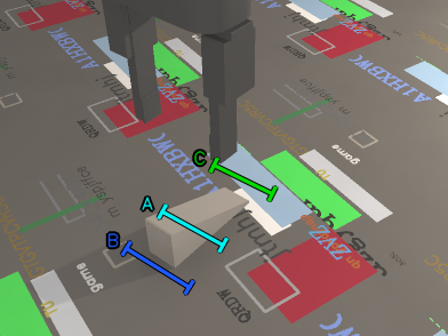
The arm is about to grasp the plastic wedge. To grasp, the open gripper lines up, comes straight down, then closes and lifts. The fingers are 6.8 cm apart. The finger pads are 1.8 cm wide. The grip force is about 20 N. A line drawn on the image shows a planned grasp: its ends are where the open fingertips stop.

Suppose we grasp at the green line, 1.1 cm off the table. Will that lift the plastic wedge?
No.
